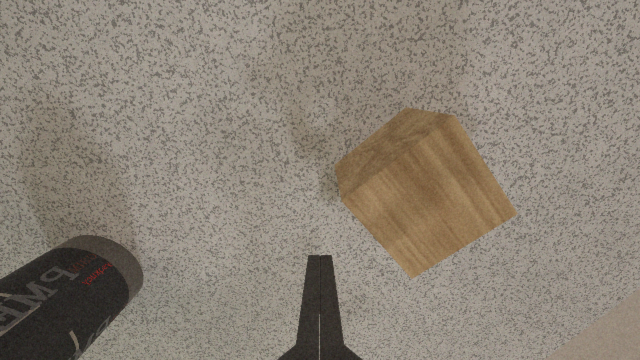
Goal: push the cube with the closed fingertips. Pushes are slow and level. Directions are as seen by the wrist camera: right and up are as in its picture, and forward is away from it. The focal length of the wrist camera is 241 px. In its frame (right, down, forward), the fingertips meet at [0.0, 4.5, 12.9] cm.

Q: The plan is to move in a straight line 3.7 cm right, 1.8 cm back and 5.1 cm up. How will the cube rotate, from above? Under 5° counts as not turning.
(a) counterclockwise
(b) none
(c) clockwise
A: c

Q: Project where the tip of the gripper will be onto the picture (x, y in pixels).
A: [400, 167]

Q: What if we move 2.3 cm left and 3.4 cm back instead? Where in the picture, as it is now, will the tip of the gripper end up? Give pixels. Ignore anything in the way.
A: [262, 293]

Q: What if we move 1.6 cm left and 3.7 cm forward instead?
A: [296, 245]
